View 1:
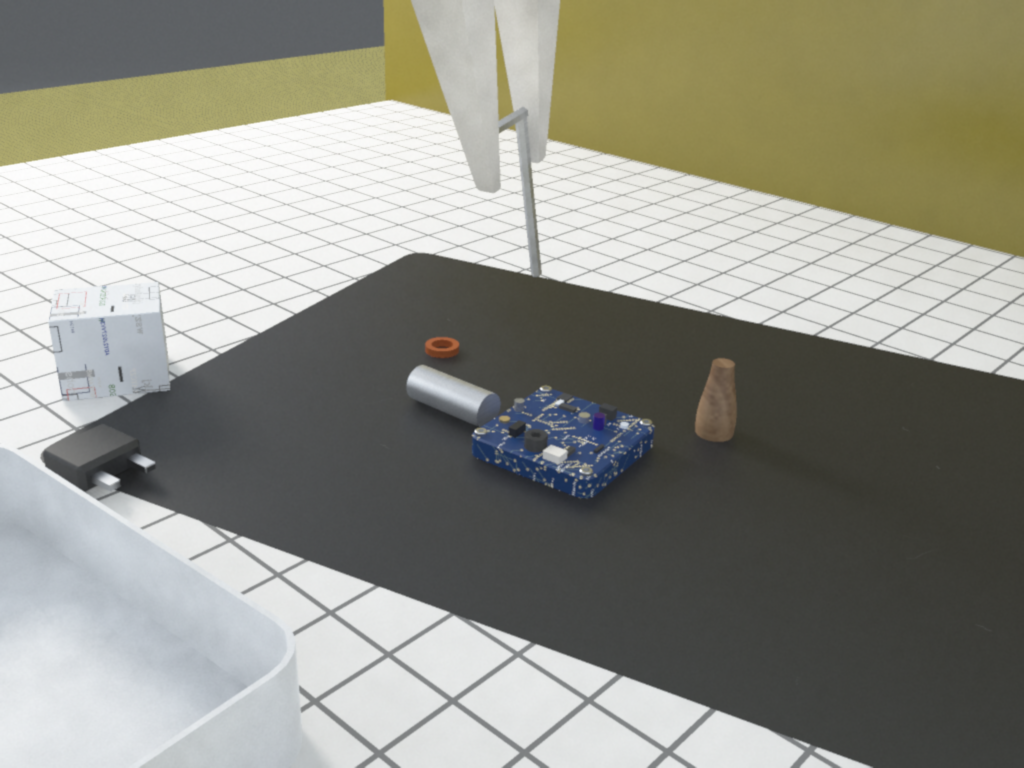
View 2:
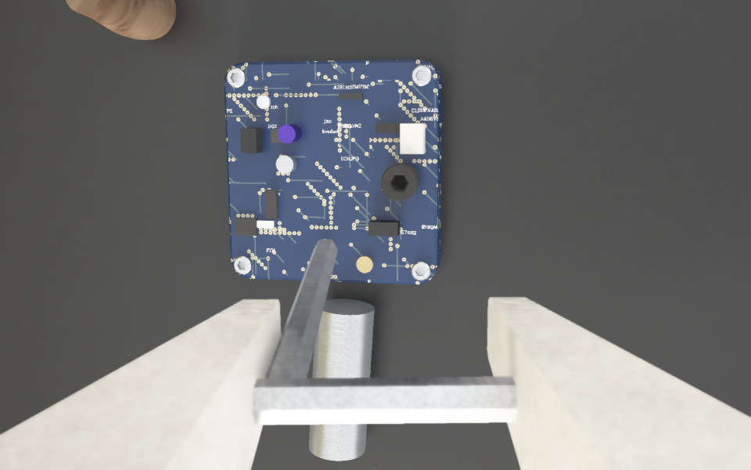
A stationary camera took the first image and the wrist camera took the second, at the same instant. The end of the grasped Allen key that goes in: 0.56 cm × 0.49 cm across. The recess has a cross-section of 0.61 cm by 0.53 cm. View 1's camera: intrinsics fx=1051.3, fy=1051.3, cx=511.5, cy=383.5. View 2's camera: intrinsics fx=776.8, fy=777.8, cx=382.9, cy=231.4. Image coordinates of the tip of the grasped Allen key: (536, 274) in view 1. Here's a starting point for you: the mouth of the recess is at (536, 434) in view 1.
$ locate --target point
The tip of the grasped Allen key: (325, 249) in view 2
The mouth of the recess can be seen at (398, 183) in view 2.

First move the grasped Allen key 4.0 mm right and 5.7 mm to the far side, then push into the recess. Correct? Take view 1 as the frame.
Not yet. That move goes the wrong way. Tilt the grasped Allen key's tail end 7.5° right and 7.6° to the far side, pivoting on its leading end. Shift the grasped Allen key 4.0 mm right and 5.7 mm to the near side. Then guide it straight in.
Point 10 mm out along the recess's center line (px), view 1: (537, 417)
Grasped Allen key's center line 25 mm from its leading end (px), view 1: (532, 230)
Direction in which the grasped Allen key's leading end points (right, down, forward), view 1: [0.10, 0.83, 0.55]
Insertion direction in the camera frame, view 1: [-0.03, 0.89, 0.45]
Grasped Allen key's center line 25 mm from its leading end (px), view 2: (317, 277)
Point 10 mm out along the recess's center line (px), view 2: (394, 186)
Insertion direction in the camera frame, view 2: [0.18, -0.16, 0.97]
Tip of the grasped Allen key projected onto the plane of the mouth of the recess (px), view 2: (391, 201)
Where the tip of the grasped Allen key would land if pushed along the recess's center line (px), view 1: (529, 428)

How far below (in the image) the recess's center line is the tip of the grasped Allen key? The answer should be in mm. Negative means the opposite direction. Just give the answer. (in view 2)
6.4

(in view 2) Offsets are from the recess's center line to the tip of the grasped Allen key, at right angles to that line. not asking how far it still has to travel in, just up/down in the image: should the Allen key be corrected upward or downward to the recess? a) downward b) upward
b

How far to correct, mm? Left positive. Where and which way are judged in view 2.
-2.7 mm

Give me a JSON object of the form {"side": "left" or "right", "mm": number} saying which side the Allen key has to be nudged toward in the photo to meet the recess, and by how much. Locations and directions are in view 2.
{"side": "right", "mm": 2.7}
